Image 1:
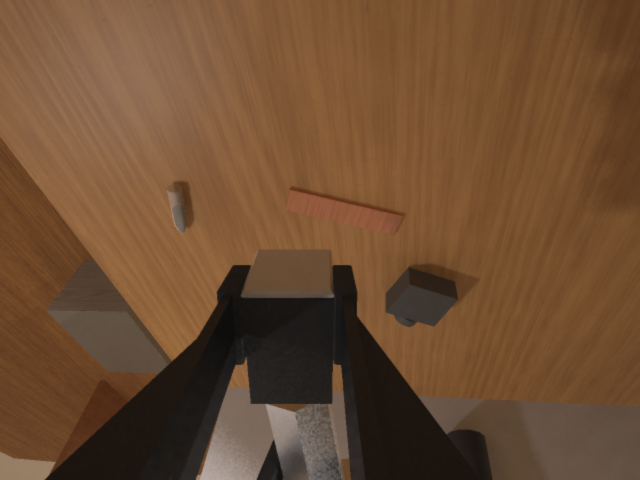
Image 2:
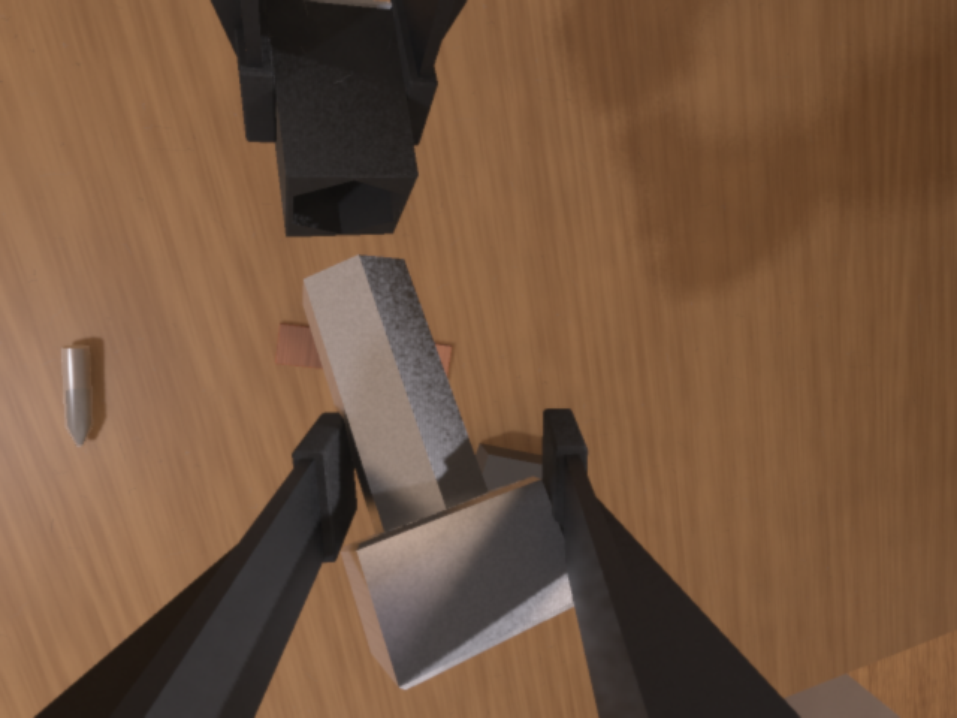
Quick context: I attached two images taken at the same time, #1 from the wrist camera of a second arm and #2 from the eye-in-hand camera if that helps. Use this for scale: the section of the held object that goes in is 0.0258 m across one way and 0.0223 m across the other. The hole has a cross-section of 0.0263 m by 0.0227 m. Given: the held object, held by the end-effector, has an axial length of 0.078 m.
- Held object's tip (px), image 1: (296, 388)
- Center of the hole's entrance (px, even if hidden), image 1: (294, 372)
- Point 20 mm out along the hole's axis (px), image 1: (295, 415)
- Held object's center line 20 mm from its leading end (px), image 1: (305, 430)
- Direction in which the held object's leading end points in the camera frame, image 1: [-0.16, -0.95, -0.28]
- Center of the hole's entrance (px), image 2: (347, 209)
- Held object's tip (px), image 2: (352, 281)
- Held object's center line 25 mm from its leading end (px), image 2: (387, 384)
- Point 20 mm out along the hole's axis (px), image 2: (359, 297)
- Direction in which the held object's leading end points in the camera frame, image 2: [-0.34, -0.92, 0.20]
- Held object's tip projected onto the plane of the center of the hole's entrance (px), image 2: (344, 223)
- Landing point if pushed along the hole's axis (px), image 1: (295, 358)

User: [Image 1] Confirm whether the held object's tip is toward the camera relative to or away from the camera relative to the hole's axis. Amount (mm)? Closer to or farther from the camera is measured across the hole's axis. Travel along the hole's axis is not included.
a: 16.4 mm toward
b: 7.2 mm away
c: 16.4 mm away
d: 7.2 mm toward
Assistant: b

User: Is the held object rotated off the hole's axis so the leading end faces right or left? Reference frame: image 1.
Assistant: Left

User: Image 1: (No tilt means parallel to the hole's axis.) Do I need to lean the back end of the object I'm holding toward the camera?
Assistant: No.

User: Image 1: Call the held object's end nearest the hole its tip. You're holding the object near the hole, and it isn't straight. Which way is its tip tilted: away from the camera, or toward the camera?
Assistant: away
